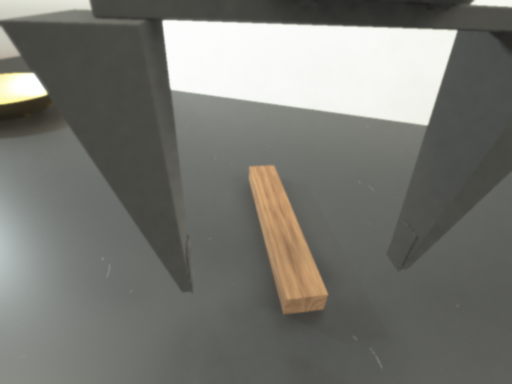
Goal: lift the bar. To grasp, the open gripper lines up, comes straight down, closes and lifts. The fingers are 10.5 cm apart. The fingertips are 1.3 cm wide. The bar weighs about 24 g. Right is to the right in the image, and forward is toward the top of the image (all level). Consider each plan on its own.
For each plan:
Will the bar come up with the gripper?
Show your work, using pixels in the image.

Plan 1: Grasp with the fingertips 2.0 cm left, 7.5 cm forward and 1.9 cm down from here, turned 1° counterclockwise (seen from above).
Open fingertips: [187, 213] and [322, 202]
Their height above the table: 0.5 cm
Way in: clear.
The fingers overlap it by 0.8 cm from their tips.
Width at the pads: 2.3 cm
Once gripped, the pads press on it about 5° from head-on.
Weight: about 24 g
Center of mass: [277, 220], 1.8 cm horizontally from the middle of where it's gripped
The pads can hold that.
Answer: Yes

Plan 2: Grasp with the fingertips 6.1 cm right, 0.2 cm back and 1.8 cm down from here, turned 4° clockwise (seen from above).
Open fingertips: [311, 304] and [491, 294]
Their height above the table: 0.5 cm
Way in: a finger hits the bar at [310, 286].
Answer: No

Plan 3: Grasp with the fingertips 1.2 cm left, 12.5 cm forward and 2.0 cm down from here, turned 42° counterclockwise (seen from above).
Open fingertips: [224, 200] and [296, 155]
Their height above the table: 0.4 cm
Way in: clear.
The fingers overlap it by 1.0 cm from their tips.
They meet a corner or a slope.
That's too steep for friction to hold.
Answer: No
